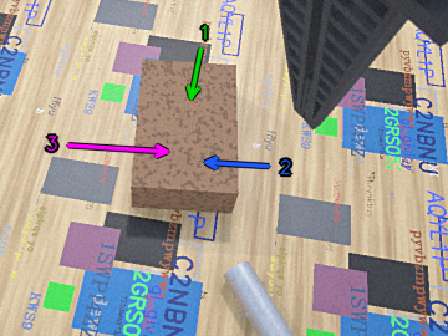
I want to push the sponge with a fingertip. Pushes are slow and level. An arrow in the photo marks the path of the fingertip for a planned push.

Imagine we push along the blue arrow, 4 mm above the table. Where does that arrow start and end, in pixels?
From (268, 166) to (206, 162)

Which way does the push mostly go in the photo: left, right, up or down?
left

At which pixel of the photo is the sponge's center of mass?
(185, 133)

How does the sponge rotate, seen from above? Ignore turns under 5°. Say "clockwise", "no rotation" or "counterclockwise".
clockwise
